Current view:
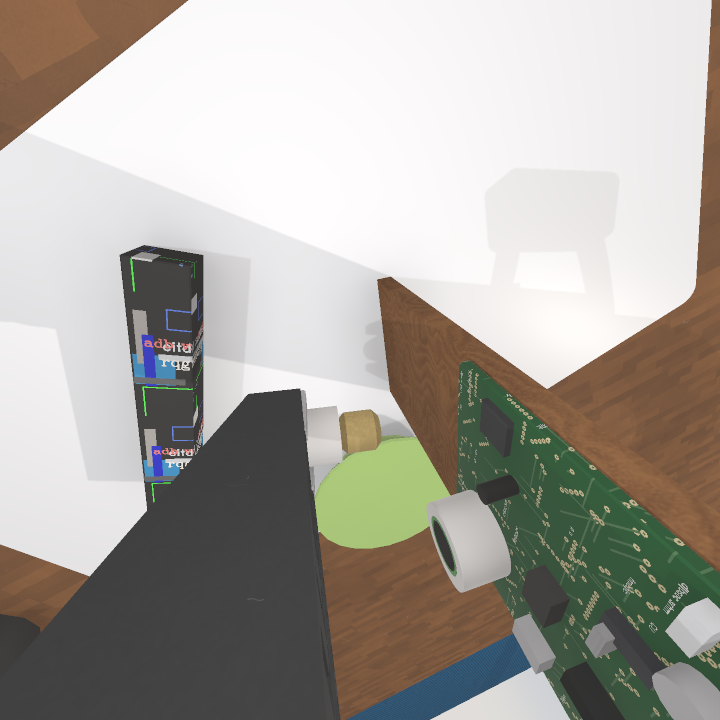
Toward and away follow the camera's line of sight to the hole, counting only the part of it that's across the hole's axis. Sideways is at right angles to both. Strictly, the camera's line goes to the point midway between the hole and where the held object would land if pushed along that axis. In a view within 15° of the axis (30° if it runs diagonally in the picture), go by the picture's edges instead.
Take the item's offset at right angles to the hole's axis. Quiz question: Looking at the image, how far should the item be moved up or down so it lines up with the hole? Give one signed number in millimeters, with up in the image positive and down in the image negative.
-40.5 mm

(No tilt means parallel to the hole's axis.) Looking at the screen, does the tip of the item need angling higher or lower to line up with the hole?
Higher

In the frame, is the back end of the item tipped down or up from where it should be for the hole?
up

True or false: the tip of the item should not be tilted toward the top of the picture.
False
